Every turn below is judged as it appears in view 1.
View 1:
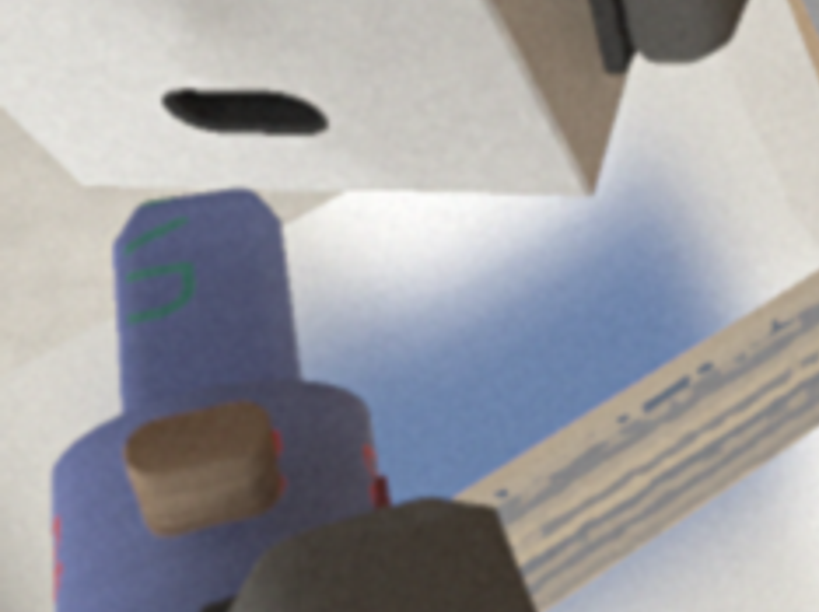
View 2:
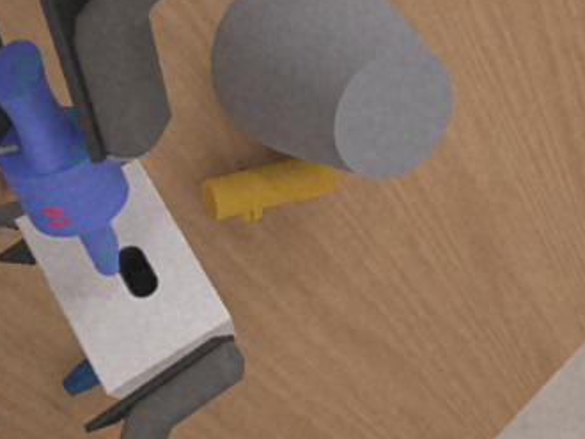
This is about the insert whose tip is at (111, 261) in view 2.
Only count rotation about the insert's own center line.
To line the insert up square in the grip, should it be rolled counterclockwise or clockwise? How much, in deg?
Clockwise, 18.1 degrees
